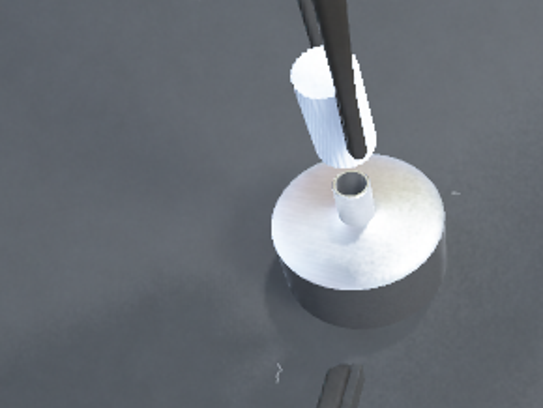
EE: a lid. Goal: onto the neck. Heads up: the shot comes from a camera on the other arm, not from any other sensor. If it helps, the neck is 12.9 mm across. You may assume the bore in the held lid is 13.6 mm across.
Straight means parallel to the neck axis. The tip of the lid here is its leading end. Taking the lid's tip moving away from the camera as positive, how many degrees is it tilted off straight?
4°

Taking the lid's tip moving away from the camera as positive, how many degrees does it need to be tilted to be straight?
-4°

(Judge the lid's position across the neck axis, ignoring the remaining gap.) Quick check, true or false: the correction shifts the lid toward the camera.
False

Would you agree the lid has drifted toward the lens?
Yes

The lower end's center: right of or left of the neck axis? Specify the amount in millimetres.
Right, 1 mm

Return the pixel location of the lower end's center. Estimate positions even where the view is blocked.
(346, 143)

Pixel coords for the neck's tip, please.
(351, 183)

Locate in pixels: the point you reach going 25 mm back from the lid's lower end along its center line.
(327, 82)

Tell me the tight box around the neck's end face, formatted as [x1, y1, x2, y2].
[332, 169, 370, 198]

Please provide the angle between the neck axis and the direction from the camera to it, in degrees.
43 degrees

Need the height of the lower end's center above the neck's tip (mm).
25 mm

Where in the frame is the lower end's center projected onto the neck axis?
(339, 126)

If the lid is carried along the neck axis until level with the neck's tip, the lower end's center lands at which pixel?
(357, 200)
